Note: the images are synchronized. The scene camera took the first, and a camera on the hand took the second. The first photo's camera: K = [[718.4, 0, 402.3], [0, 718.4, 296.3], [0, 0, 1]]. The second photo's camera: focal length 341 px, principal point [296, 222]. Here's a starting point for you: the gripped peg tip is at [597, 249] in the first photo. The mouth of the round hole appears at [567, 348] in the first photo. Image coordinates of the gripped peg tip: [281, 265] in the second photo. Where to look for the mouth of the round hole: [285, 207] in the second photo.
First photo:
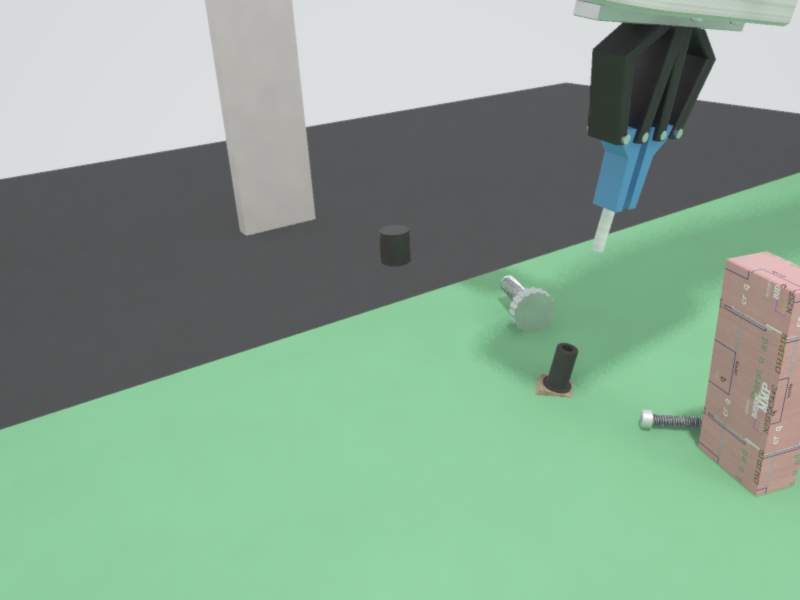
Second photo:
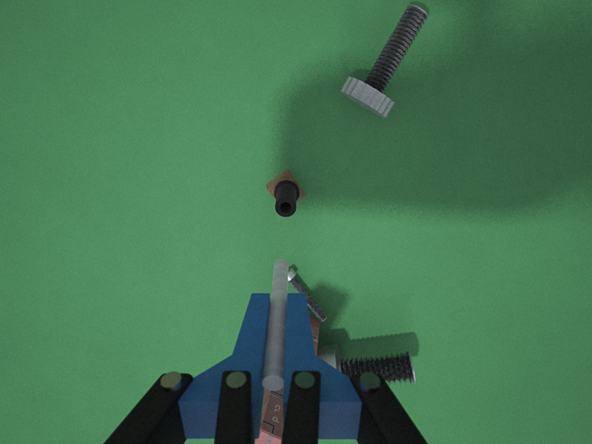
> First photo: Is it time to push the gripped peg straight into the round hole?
Yes. It's lined up and straight, so guide it straight in.
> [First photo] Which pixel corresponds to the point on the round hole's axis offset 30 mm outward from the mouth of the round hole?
[582, 299]
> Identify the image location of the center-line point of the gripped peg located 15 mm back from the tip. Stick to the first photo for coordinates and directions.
[605, 222]
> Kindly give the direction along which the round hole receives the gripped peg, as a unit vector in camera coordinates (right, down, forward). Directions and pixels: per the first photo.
[-0.15, 0.88, 0.45]
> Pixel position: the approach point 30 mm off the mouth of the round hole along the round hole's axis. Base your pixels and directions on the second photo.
[283, 232]
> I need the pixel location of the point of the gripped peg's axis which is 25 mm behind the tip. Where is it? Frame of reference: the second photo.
[278, 305]
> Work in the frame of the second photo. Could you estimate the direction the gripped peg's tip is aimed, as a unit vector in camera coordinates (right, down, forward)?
[0.00, -0.43, 0.90]
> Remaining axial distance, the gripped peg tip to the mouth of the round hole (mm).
59 mm
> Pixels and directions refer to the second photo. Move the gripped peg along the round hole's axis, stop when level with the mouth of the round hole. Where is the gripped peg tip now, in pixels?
[285, 207]
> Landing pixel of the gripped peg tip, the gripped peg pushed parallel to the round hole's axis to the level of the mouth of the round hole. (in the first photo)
[567, 348]
